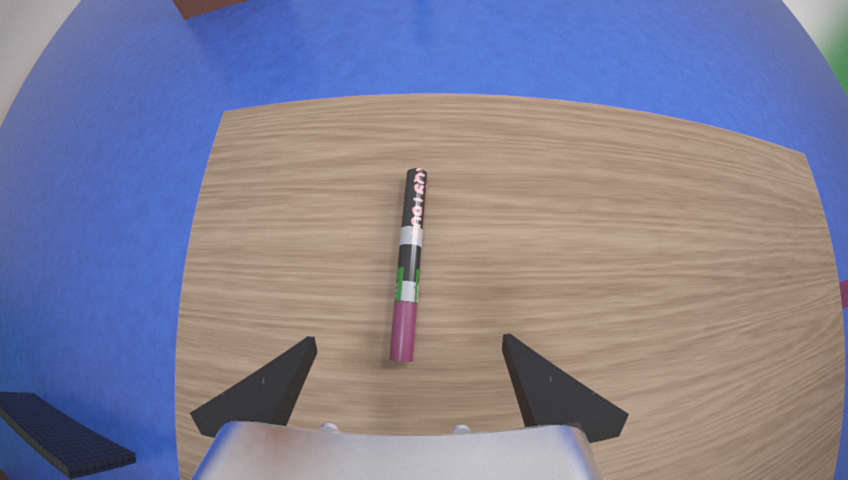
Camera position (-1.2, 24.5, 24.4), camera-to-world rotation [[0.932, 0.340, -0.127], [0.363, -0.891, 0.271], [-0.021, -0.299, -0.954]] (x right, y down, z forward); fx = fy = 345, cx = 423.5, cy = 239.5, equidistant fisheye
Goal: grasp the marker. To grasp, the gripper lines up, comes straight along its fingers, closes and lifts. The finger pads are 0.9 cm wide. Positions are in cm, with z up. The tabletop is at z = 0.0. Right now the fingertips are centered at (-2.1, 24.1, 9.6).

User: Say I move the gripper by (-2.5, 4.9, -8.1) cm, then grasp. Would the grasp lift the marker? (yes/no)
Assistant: no

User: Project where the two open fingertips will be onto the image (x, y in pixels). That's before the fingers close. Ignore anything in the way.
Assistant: (349, 265) and (466, 262)

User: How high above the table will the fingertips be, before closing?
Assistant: 1.5 cm
